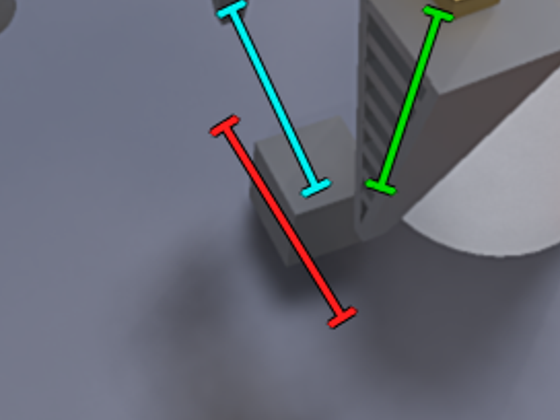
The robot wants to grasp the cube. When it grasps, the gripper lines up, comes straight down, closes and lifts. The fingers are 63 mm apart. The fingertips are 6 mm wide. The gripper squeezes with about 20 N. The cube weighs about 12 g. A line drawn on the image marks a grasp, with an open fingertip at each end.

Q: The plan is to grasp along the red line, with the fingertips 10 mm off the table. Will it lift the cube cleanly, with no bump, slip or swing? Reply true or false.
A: true
